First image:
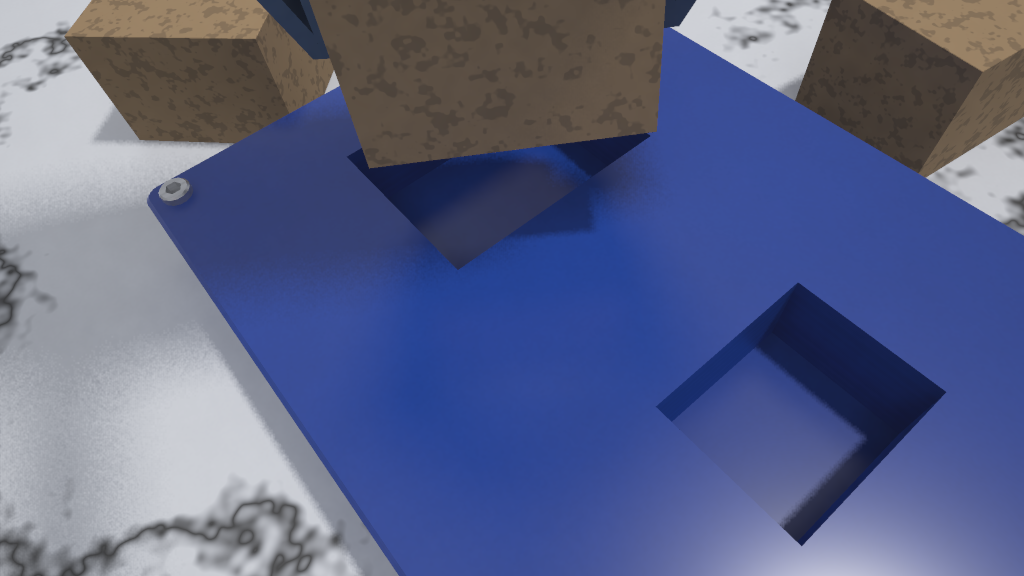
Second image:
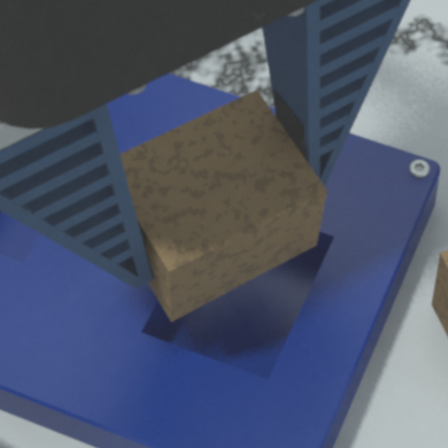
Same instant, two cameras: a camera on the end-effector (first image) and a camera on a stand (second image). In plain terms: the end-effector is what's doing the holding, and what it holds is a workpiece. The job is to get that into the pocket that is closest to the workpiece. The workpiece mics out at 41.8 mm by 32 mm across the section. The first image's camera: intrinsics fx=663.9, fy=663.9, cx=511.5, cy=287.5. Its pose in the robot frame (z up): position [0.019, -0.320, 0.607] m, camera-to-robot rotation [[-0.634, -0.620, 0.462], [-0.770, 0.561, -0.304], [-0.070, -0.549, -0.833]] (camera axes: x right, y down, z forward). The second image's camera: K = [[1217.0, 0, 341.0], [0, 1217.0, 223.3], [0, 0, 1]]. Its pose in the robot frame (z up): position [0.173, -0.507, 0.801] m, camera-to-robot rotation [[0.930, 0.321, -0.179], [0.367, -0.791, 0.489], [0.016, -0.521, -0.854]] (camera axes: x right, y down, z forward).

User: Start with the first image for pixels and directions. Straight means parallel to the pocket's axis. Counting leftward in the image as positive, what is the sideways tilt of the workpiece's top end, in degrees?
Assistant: 2°
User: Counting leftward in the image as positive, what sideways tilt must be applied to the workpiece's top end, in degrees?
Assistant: -2°
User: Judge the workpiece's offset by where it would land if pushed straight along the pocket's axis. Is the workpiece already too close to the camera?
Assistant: Yes
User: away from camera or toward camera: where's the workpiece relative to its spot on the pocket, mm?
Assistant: toward camera, 6.7 mm
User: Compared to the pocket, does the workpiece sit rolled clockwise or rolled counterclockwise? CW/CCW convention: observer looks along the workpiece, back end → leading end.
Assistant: Clockwise
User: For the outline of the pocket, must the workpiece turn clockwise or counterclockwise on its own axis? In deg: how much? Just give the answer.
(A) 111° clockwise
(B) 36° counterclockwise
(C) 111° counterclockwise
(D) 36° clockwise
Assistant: B
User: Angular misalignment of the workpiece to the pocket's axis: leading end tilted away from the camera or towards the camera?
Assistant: Towards
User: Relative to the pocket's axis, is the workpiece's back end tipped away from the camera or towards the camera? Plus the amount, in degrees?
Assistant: 7° away
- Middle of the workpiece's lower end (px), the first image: (505, 87)
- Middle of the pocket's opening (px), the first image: (497, 146)
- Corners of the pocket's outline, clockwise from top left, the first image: (346, 156), (528, 49), (650, 135), (457, 270)
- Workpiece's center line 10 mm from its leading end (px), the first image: (497, 29)
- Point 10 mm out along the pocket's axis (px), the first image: (492, 105)
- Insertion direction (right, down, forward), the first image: [0.07, 0.55, 0.83]
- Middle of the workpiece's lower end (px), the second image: (213, 232)
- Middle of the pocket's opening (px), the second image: (240, 283)
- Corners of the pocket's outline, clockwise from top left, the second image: (214, 194), (334, 236), (268, 379), (141, 332)
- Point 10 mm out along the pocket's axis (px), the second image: (238, 264)
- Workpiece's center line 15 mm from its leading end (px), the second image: (214, 205)
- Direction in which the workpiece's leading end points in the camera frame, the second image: [-0.11, 0.45, 0.89]
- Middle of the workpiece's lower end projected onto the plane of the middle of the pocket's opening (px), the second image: (218, 269)
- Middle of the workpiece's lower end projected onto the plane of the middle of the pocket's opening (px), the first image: (513, 170)
